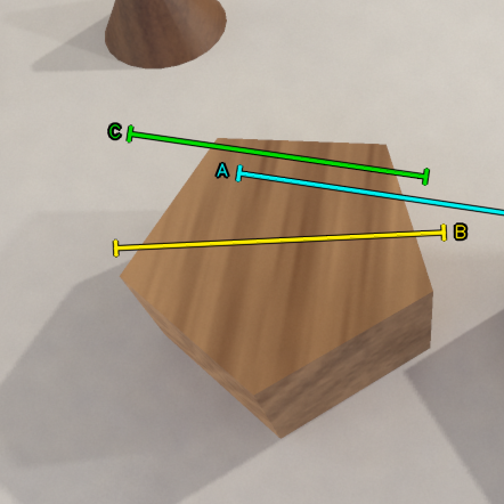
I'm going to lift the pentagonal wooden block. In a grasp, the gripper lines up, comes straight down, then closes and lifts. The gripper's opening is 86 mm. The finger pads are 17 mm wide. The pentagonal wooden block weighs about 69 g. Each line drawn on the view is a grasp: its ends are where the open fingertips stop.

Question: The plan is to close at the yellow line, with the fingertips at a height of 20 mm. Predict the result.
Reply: It's held firmly, and lifts cleanly.
